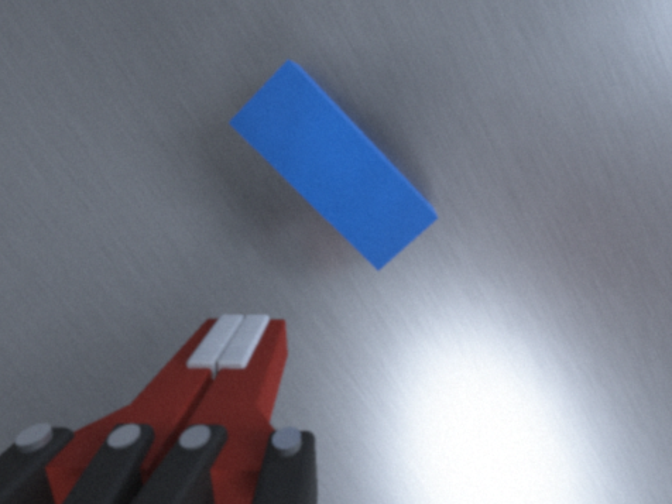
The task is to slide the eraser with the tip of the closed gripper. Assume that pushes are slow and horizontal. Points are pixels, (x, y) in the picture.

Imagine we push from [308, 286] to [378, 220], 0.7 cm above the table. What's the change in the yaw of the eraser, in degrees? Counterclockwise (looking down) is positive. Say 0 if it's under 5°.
29
